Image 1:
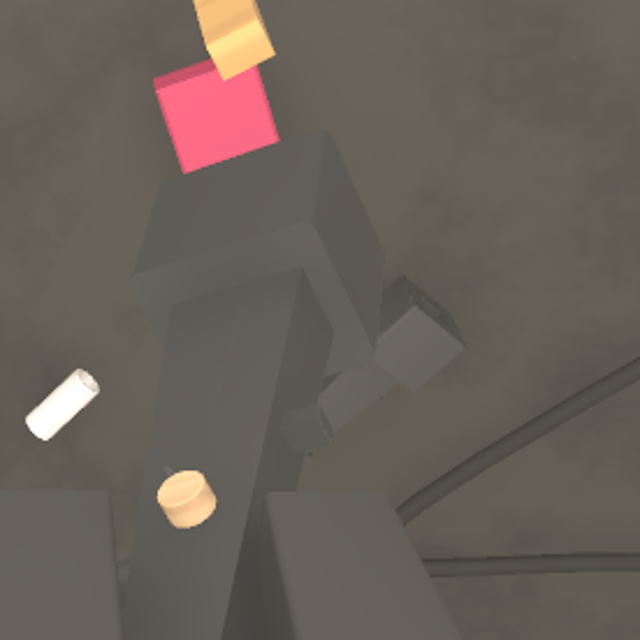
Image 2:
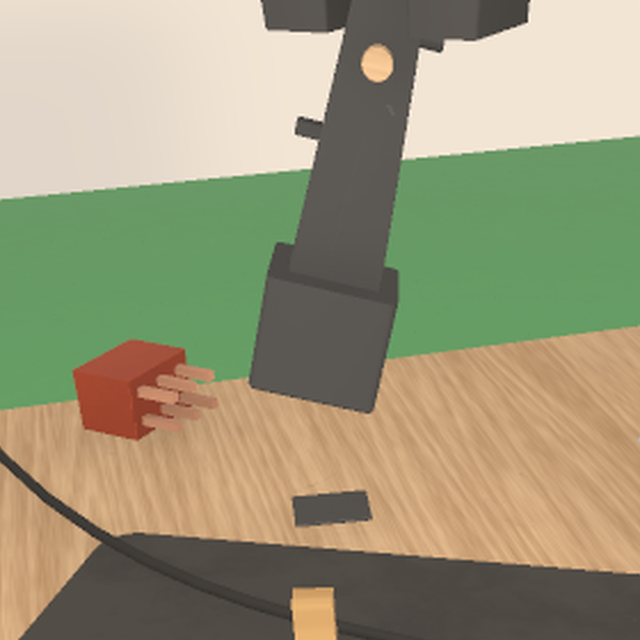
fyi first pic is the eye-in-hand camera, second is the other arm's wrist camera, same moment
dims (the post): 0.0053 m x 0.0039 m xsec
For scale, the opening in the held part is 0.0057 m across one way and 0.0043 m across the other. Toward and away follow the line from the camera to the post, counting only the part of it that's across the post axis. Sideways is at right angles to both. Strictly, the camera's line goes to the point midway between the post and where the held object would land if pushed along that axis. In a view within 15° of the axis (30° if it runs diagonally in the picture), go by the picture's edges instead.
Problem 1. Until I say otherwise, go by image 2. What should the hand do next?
Swing the held part's back end 15 degrees to the left, pivoting on its leading end. Move the held part 0.25 cm to the left and 0.29 cm nearer to the camera. Then slide it straight on.
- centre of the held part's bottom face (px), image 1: (271, 221)
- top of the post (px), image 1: (240, 50)
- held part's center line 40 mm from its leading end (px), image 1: (200, 576)
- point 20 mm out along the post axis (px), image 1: (268, 135)
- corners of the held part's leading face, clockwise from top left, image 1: (153, 182), (327, 123), (389, 260), (221, 309)
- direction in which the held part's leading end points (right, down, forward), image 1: [0.24, -0.65, 0.72]
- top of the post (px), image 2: (312, 595)
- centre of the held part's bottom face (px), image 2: (313, 380)
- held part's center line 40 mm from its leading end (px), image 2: (385, 20)
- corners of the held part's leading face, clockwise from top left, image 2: (258, 346), (375, 373), (373, 416), (246, 388)
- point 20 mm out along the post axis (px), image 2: (299, 455)
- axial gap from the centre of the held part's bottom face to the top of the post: 2.82 cm
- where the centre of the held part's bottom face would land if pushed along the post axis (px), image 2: (331, 582)
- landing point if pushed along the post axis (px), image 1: (232, 89)
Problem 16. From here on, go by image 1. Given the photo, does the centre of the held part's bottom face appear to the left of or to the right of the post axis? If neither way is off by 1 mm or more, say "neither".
left
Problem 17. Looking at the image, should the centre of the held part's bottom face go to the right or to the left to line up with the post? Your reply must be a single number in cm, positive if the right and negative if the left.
0.18
